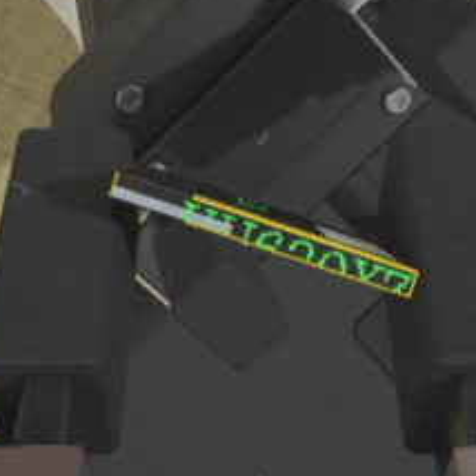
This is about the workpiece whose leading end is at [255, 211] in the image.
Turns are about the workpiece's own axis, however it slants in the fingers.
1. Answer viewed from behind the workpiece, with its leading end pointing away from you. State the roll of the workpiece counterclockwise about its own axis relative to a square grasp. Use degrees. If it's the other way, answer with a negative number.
-19
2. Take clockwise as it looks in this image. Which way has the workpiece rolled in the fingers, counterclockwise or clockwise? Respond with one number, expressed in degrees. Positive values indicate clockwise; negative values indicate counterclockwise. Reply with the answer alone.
19
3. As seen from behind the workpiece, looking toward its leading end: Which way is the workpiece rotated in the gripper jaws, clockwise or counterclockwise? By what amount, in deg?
Clockwise, 19 deg
